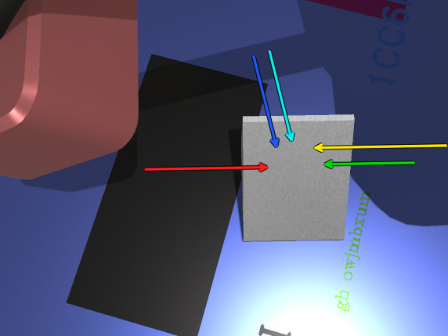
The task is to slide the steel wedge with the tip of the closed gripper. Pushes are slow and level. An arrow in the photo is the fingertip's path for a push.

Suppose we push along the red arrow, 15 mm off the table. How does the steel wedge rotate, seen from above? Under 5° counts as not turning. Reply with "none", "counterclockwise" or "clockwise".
none
